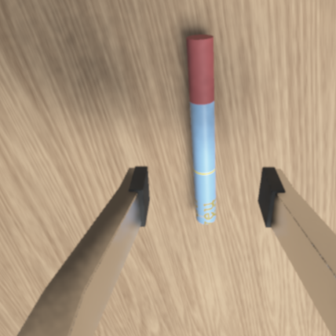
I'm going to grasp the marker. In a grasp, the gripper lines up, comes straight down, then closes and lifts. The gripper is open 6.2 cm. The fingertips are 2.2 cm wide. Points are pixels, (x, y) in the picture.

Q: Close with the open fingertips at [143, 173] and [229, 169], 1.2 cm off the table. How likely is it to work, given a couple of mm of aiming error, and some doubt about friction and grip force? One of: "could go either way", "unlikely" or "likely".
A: could go either way
